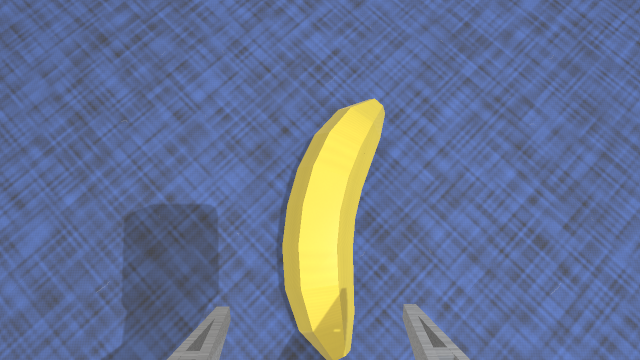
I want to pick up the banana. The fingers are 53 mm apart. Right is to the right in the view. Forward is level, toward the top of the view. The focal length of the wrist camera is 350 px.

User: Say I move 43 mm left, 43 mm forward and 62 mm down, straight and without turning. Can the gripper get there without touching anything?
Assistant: No

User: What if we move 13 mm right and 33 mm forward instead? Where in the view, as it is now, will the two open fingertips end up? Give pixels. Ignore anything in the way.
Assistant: [275, 206] and [437, 204]

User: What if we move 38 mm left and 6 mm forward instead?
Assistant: [107, 291] and [279, 289]

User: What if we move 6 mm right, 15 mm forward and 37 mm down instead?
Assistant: [268, 261] and [394, 260]

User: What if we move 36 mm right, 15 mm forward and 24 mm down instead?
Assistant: [340, 263] and [478, 261]

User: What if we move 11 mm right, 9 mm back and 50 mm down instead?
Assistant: [282, 317] and [402, 315]

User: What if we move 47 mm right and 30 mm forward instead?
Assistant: [380, 216] and [541, 215]

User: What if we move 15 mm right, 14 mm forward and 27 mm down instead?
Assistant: [286, 265] and [421, 263]
